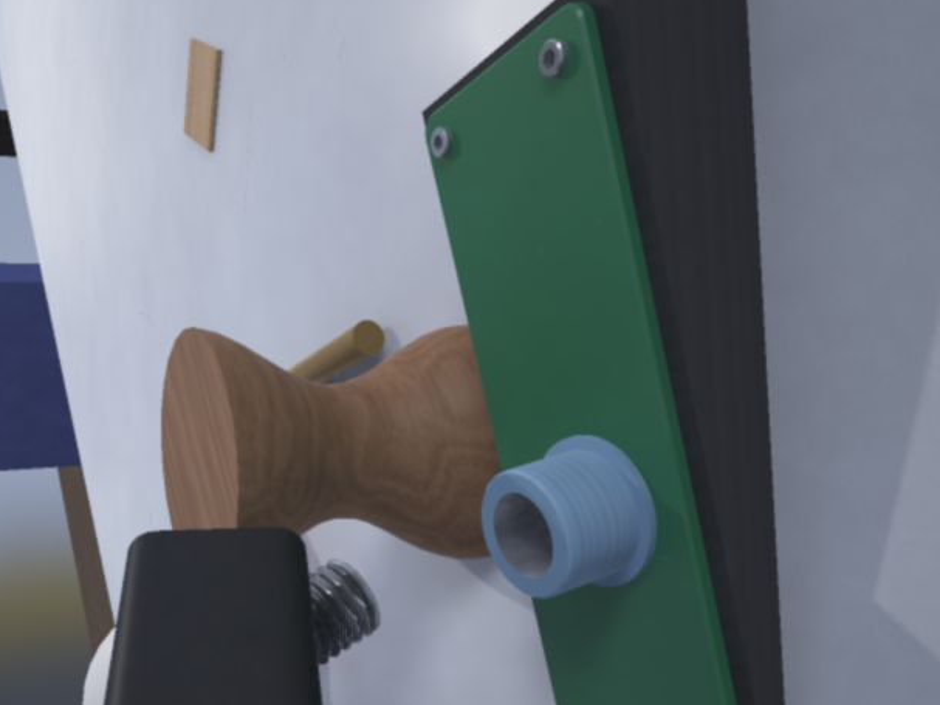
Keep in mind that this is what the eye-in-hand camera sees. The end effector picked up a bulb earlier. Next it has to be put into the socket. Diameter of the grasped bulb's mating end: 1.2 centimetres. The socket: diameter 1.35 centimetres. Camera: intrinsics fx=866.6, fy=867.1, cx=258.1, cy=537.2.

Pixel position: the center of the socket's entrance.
(522, 535)

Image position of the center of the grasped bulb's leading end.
(355, 594)

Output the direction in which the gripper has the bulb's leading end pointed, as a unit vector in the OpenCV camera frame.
[0.82, -0.48, 0.32]

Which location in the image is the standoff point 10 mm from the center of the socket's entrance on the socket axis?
(467, 554)

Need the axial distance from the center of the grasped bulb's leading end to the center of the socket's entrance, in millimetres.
29 mm

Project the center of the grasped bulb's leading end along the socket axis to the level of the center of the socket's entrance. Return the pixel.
(523, 536)

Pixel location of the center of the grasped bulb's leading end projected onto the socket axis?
(354, 593)

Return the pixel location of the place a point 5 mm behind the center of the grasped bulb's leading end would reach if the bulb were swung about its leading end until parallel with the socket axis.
(323, 605)

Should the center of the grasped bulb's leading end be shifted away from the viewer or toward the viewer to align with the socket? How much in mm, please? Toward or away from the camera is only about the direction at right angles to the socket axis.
0 mm

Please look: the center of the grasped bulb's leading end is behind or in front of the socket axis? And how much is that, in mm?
0 mm

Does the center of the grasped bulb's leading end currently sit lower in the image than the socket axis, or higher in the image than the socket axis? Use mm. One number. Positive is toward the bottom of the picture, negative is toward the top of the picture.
0

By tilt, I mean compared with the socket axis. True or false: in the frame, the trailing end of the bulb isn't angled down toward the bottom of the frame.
False

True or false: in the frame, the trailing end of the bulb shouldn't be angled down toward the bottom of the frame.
True

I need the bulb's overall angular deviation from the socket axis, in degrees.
12°

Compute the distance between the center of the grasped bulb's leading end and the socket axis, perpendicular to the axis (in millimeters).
0 mm
